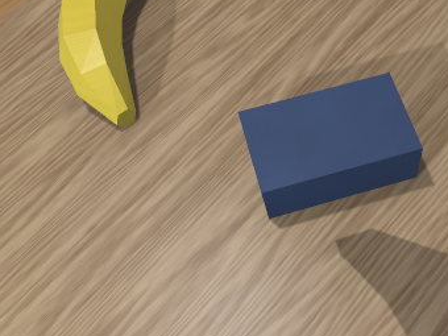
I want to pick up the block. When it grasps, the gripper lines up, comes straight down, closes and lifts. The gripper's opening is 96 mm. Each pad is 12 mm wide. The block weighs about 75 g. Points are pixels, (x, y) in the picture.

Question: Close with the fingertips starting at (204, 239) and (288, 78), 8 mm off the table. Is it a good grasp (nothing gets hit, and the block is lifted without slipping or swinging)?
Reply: No
